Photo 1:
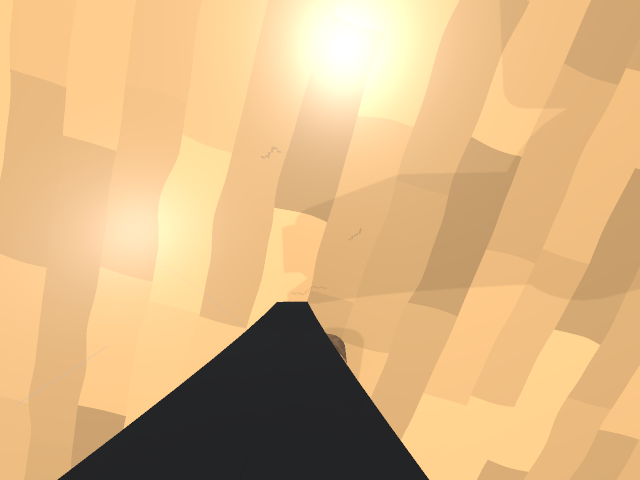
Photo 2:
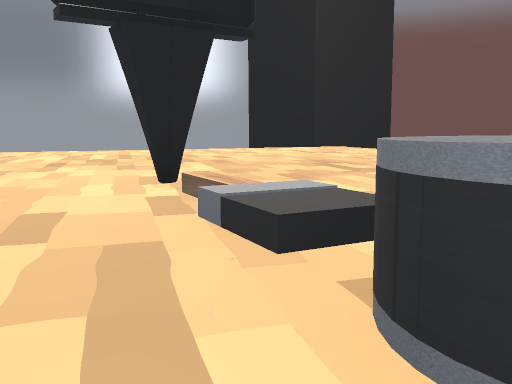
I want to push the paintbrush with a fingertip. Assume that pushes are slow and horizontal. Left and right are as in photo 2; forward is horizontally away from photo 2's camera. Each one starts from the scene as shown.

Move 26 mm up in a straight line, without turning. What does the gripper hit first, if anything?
Nothing

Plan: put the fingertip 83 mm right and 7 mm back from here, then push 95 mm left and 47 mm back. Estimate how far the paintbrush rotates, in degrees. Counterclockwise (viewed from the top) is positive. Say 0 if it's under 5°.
35

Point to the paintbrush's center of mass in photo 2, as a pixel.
(262, 200)

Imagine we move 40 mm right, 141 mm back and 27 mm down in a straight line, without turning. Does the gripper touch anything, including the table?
Yes.

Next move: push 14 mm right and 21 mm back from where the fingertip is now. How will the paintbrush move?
It slides along with almost no turn.

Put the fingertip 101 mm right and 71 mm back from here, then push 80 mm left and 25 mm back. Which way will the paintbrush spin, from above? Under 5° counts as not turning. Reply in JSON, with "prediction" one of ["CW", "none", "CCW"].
{"prediction": "CCW"}

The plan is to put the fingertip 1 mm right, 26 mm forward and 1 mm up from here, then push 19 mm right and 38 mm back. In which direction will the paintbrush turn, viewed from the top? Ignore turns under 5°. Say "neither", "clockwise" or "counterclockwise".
neither

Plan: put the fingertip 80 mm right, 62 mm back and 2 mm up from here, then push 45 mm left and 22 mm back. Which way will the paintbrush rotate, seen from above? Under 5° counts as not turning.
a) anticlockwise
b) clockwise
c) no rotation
a

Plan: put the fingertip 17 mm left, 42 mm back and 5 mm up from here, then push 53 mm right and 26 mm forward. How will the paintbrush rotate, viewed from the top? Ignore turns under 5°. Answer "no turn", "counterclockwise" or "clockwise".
clockwise
